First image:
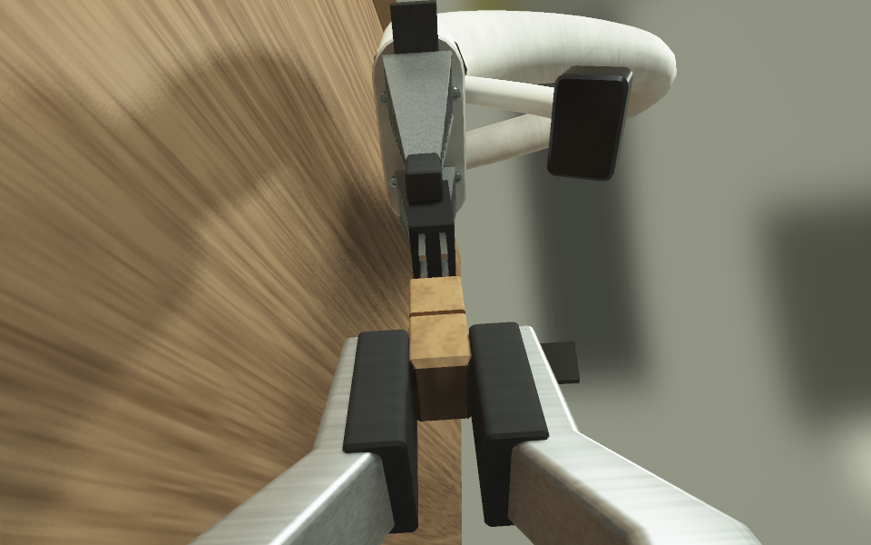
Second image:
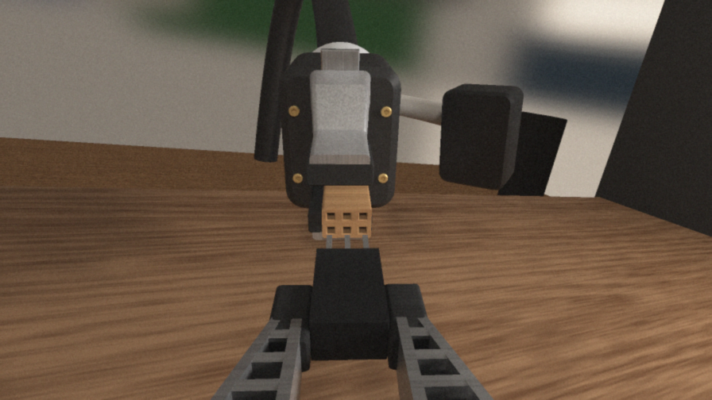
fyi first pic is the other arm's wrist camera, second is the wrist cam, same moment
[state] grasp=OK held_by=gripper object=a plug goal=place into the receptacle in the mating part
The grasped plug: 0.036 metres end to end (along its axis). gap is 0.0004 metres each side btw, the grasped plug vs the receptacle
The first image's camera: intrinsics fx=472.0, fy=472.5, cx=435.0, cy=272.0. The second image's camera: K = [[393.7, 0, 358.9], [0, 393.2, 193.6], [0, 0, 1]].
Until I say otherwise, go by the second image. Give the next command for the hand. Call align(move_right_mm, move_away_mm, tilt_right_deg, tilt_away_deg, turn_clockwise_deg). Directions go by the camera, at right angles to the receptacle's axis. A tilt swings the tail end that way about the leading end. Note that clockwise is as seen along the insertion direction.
align(0.0, 0.0, 0, 0, 0)
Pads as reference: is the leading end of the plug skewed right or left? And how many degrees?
0°
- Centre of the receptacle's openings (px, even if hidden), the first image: (436, 307)
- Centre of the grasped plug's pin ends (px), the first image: (434, 275)
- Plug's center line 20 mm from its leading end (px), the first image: (431, 233)
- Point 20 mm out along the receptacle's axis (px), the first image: (433, 257)
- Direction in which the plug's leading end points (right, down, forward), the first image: [0.04, 0.56, -0.82]
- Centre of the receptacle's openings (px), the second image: (346, 223)
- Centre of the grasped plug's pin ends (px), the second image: (347, 244)
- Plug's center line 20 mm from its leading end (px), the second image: (348, 290)
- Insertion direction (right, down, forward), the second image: [-0.04, -0.44, 0.90]
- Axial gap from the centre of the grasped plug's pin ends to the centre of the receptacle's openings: 12 mm
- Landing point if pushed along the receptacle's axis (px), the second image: (346, 223)
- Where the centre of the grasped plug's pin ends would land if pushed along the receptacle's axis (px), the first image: (436, 307)
